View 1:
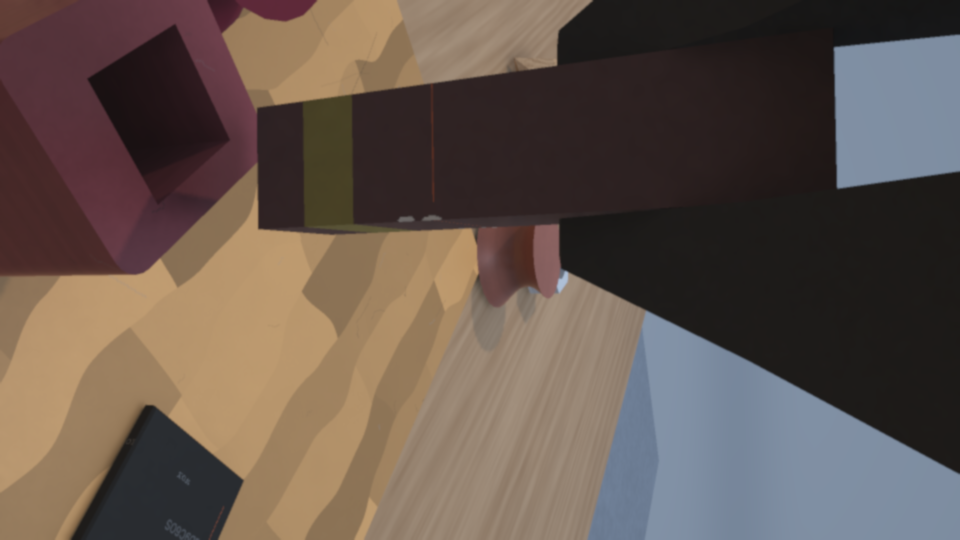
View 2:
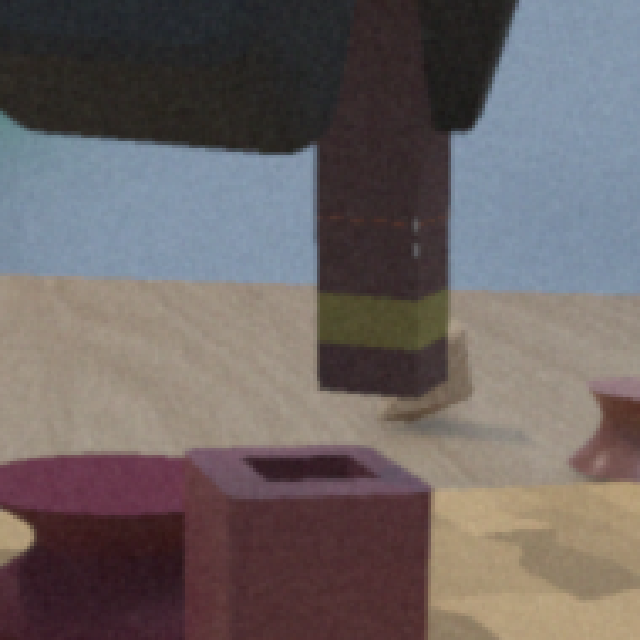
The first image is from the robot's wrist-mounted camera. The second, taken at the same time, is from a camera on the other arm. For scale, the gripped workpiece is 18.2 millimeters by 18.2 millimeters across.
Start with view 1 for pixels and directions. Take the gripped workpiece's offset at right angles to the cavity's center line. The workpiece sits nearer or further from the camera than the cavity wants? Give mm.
Further, 11 mm.
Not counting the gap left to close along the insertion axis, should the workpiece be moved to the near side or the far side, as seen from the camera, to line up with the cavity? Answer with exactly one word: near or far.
near
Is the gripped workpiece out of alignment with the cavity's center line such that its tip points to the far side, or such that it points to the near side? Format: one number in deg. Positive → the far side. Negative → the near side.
+3
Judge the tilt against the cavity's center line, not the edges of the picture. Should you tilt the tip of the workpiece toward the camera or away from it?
toward
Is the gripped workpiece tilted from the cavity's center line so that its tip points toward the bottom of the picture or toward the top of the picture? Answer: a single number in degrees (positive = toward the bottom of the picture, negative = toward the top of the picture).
+1
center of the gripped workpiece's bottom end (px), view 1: (296, 175)
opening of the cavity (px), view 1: (166, 112)
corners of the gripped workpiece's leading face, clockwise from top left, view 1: (256, 107), (329, 128), (330, 234), (257, 229)
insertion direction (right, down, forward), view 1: [-0.92, 0.01, 0.38]
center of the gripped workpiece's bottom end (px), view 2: (384, 385)
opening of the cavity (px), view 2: (309, 467)
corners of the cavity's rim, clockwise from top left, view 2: (239, 457), (347, 454), (382, 478), (267, 481)
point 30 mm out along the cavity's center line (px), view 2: (311, 294)
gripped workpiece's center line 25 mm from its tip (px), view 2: (384, 243)
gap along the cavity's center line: 13 mm
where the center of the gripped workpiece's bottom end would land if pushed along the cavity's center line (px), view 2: (382, 458)
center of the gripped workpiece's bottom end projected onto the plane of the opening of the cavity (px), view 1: (229, 180)
